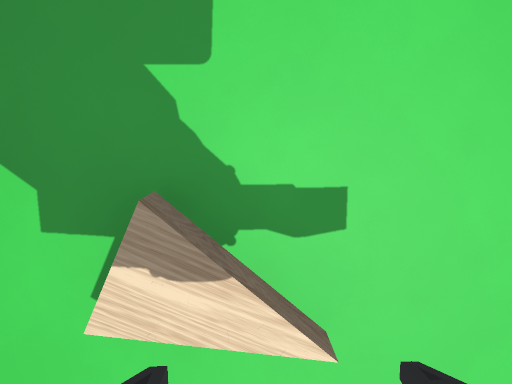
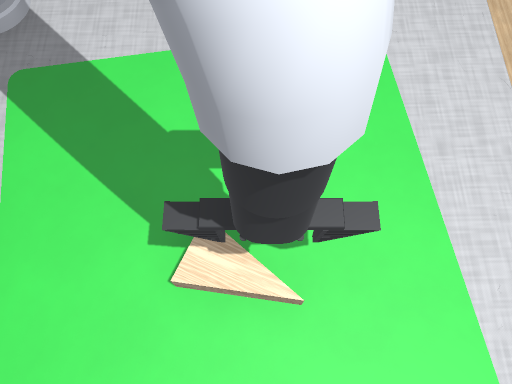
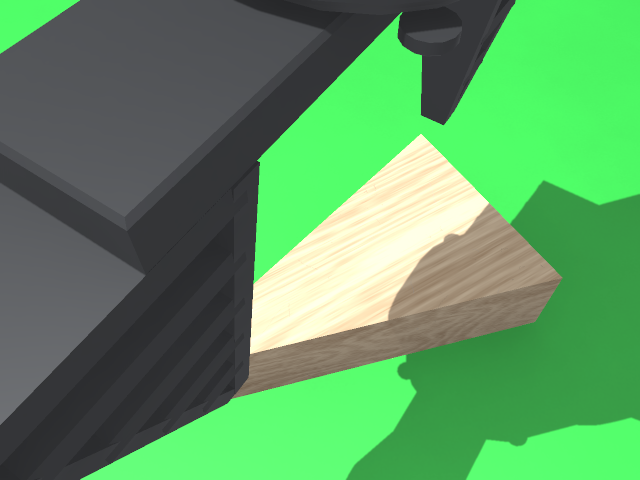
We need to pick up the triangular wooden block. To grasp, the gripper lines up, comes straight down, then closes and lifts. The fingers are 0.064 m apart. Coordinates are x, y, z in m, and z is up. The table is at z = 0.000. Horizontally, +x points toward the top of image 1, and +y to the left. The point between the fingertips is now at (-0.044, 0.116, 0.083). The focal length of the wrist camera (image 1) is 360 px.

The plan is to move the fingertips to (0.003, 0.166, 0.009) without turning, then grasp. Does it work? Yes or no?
No

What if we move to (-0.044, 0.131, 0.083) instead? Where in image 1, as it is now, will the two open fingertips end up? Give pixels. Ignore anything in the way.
(115, 376) and (348, 371)
